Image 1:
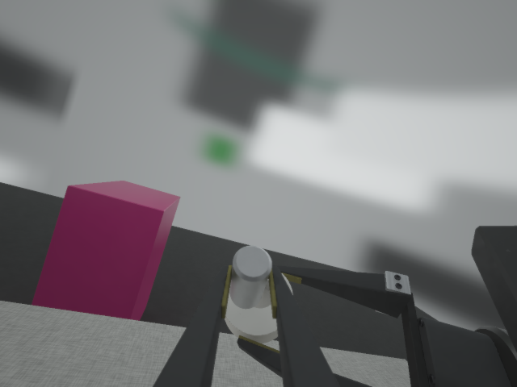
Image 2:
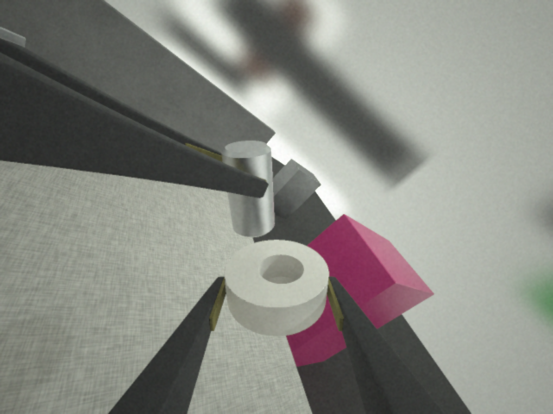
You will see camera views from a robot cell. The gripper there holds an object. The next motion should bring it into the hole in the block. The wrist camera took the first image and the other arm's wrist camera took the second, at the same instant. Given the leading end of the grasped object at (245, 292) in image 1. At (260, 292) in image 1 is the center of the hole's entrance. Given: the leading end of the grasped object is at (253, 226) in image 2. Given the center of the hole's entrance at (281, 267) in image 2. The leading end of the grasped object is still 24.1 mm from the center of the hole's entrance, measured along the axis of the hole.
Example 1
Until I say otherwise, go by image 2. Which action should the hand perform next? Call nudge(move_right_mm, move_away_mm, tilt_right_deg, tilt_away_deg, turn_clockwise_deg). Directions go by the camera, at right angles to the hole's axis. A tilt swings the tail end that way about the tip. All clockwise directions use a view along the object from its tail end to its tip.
nudge(15.5, -7.2, 2, 6, 0)
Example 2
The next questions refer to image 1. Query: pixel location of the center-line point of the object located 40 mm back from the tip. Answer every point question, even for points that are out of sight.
(251, 266)
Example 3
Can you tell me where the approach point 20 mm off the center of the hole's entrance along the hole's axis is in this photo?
(261, 280)
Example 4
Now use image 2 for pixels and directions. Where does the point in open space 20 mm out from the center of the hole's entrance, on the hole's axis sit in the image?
(281, 238)
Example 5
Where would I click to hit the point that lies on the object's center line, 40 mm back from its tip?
(247, 159)
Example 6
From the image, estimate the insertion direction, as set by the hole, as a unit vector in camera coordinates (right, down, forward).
[0.00, 0.92, 0.40]
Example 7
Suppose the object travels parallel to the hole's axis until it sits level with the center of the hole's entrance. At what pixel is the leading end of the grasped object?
(255, 261)
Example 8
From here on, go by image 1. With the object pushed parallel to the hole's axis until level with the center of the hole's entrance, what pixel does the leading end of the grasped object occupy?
(245, 307)
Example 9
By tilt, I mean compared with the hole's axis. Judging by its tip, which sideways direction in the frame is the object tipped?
Left
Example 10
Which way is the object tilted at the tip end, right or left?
Left
